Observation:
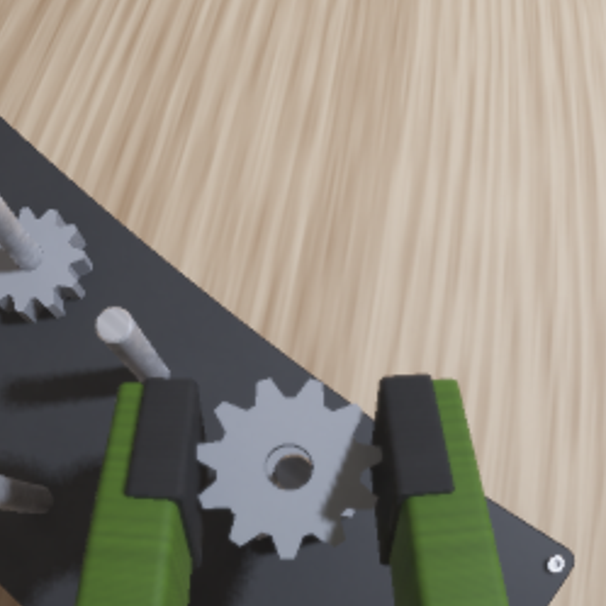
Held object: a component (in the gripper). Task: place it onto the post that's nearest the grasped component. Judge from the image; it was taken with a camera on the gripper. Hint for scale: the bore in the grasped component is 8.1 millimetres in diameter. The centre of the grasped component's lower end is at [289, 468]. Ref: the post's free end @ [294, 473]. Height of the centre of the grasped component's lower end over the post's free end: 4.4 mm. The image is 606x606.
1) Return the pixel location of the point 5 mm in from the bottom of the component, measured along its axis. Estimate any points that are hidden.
[288, 467]

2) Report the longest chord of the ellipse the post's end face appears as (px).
36

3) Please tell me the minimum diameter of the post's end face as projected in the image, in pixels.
34

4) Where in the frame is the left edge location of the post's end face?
[276, 473]

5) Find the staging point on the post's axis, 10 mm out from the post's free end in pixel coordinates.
[294, 469]

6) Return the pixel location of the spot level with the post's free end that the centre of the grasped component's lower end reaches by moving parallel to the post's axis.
[289, 470]

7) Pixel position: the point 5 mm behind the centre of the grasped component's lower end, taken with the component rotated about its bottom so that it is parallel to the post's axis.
[288, 465]

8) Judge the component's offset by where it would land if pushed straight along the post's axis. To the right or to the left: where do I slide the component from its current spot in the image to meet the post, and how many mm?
To the right, 1.0 mm

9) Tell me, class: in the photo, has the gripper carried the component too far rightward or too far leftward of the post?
It has carried it too far leftward.

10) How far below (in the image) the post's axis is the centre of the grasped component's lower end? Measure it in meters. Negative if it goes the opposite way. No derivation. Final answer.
-0.0007

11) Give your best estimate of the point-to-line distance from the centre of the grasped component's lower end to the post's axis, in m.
0.0012
